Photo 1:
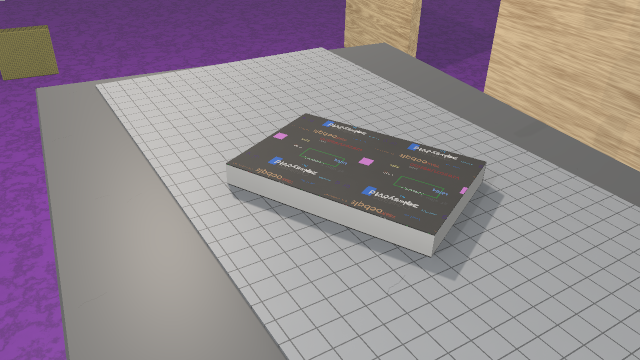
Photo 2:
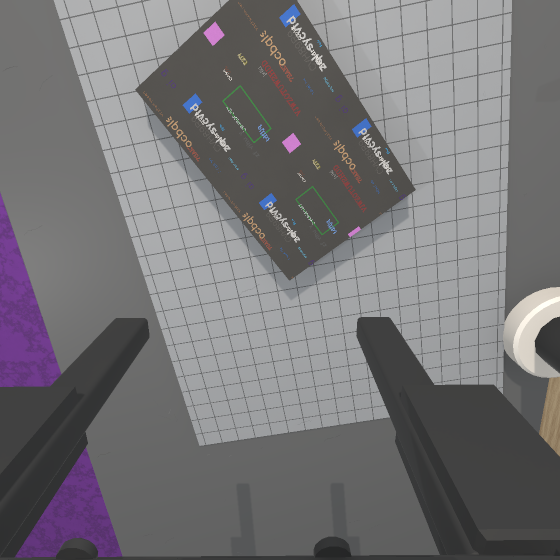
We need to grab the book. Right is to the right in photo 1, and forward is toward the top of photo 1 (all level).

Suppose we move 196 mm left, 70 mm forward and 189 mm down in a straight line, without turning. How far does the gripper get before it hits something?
All the way
